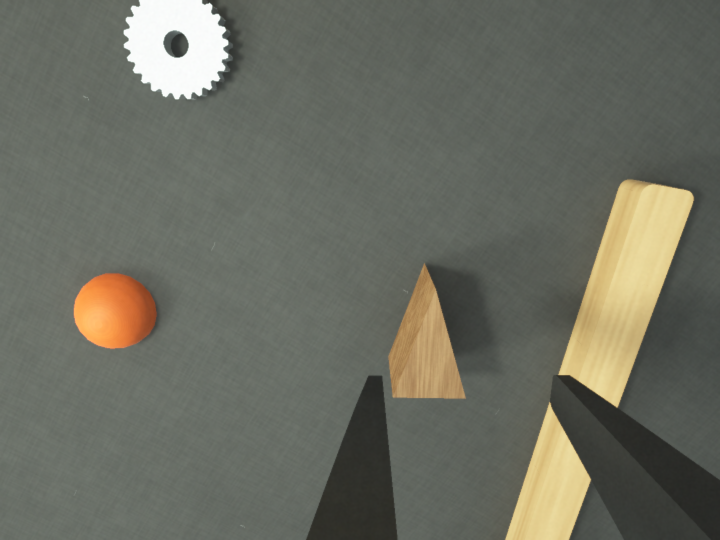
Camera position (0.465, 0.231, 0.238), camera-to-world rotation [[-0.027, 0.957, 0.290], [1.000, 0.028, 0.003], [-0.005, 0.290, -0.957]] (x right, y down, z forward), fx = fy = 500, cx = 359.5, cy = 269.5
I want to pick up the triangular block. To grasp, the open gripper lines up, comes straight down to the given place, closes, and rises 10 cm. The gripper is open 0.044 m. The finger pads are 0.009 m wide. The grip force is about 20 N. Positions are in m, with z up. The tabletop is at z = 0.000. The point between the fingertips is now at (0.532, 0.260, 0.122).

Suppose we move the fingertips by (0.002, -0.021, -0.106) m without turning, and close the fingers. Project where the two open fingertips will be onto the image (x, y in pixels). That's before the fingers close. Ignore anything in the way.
(328, 273) and (423, 272)

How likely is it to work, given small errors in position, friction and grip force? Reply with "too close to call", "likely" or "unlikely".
unlikely
